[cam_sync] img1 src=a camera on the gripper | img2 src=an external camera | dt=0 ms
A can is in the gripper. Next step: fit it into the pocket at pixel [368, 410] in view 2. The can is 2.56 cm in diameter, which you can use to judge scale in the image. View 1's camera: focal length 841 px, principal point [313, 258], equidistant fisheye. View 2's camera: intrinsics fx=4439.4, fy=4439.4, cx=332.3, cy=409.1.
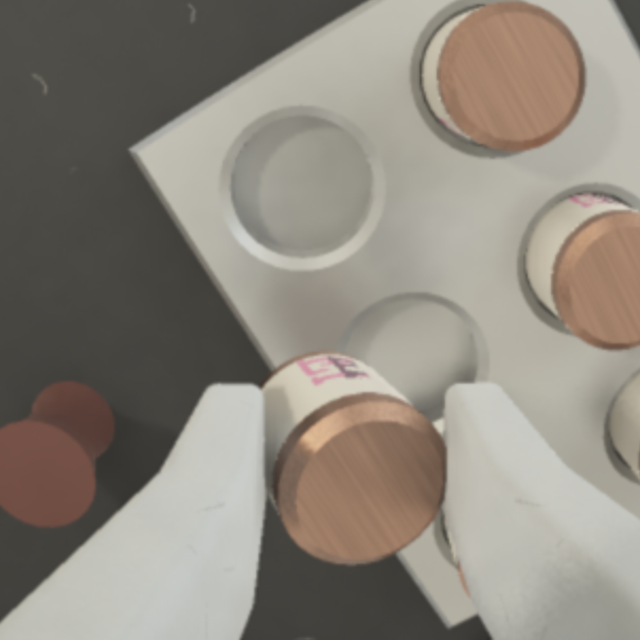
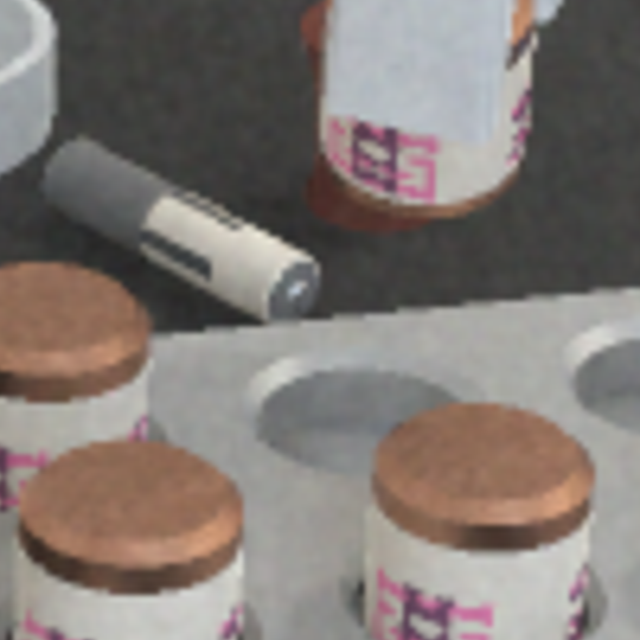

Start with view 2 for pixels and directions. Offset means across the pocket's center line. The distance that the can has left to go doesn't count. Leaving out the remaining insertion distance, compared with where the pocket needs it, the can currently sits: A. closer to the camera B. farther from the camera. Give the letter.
B
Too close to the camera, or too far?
Too far.
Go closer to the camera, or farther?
Closer.
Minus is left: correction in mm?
-4 mm
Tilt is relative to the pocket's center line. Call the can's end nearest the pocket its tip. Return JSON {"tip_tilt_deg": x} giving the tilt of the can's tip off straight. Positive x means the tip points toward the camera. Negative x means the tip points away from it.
{"tip_tilt_deg": -15}
